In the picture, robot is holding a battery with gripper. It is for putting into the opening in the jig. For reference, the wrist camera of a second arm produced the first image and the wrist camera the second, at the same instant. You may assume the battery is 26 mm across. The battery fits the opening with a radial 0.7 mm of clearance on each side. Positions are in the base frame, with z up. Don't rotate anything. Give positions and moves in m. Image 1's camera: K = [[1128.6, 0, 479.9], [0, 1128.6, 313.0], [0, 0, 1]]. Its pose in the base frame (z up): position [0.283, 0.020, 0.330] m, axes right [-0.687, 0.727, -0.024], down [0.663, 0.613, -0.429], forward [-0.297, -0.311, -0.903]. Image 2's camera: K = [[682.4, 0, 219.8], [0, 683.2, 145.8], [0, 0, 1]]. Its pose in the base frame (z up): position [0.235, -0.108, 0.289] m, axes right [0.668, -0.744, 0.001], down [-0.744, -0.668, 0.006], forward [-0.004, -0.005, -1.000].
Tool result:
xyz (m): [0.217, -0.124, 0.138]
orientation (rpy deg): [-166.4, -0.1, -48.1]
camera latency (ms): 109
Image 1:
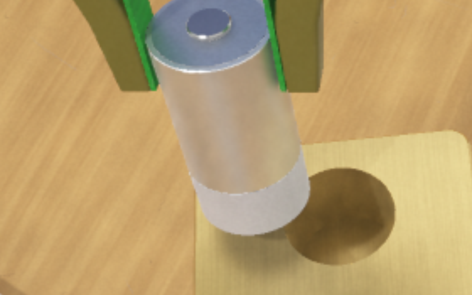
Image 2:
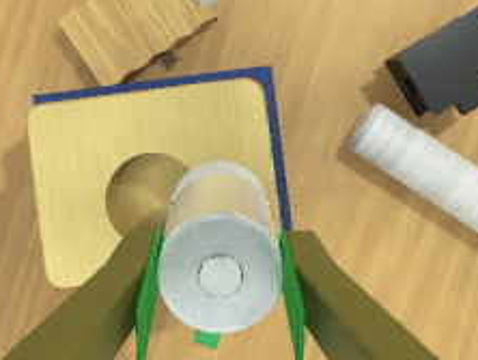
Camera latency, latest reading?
109 ms
